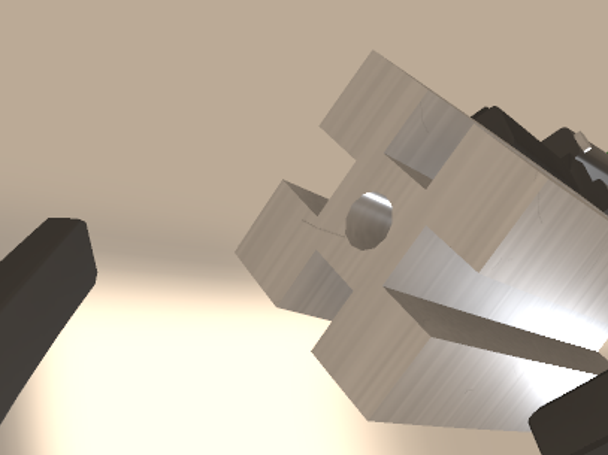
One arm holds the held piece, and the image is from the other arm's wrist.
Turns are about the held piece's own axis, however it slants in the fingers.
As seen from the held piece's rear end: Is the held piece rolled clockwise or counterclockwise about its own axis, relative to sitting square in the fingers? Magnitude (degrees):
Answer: 23° clockwise
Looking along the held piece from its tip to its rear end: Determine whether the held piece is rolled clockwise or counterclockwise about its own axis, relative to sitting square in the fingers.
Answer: Counterclockwise
